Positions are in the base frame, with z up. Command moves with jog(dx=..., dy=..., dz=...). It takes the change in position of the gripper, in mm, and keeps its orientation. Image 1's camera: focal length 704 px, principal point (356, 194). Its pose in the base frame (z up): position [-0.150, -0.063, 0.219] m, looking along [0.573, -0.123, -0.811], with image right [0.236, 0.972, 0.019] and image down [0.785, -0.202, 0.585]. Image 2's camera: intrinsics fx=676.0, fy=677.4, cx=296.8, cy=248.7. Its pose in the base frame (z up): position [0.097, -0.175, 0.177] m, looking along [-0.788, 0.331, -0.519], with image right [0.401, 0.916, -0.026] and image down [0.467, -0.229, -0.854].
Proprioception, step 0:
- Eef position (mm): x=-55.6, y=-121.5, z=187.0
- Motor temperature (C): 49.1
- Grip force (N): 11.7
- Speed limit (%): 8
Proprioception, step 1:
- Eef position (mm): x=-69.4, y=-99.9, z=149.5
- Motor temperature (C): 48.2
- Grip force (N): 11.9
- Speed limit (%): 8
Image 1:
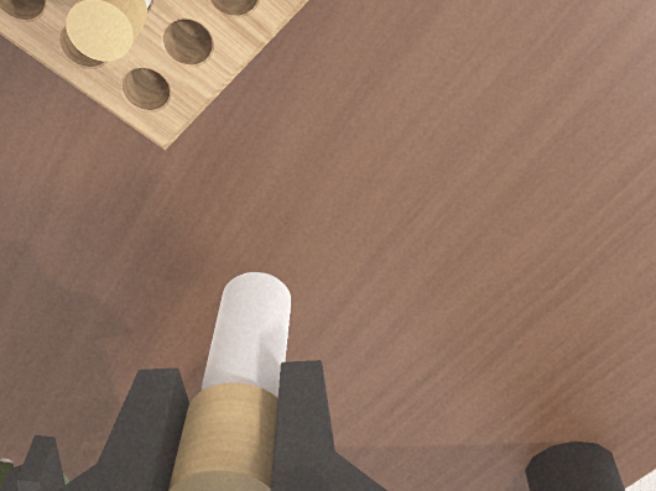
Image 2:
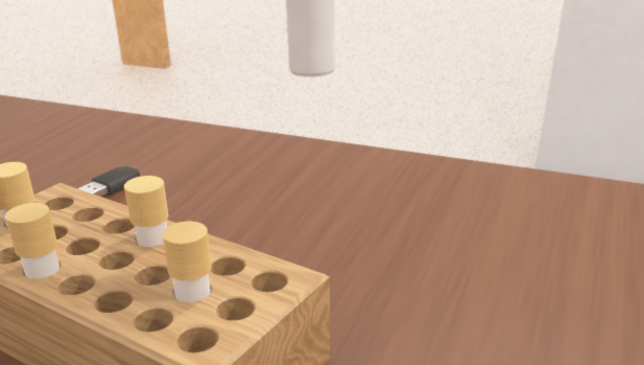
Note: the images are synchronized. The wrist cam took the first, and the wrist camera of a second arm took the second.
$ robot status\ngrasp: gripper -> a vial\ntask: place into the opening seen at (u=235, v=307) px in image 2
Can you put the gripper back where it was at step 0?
jog(dx=13.8, dy=-21.6, dz=37.5)
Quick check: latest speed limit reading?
8%
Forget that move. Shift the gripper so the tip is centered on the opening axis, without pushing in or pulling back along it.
jog(dx=-19.1, dy=-21.7, dz=0.0)
